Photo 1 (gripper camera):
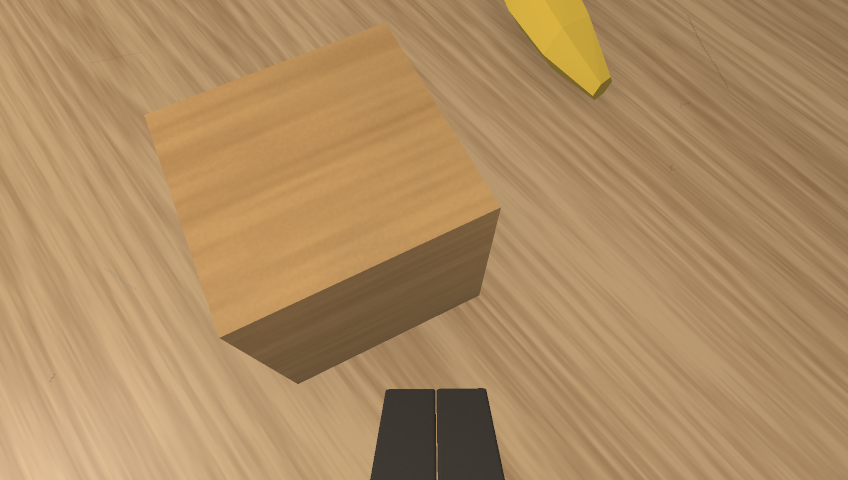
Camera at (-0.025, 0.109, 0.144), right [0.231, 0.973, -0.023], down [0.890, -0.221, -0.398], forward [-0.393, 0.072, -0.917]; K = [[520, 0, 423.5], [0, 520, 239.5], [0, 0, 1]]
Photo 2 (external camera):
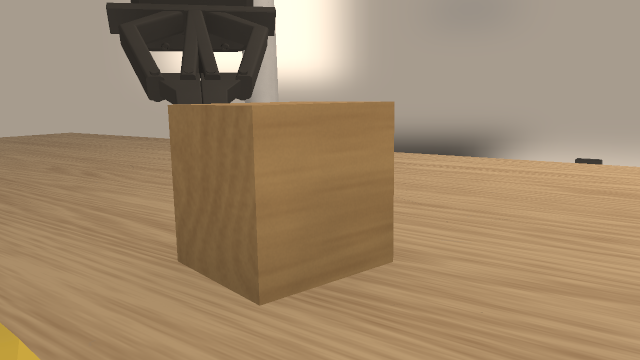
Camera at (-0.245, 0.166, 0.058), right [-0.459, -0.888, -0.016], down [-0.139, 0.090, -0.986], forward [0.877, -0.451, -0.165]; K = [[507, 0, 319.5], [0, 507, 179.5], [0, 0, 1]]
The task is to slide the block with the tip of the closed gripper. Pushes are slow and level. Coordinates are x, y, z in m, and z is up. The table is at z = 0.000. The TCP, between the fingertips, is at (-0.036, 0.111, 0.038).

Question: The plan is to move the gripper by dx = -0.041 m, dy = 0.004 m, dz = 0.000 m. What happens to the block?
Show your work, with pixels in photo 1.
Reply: The push goes from (436, 405) to (409, 216).
In photo 1, it goes mostly up.
The center of mass is at (337, 219). Projected to the push's height, it's at (329, 199).
The push's line passes right of the center of mass.
Pushing up, right of the center of mass, turns it counterclockwise.
Answer: It slides, and turns counterclockwise by about 15° (seen from above).
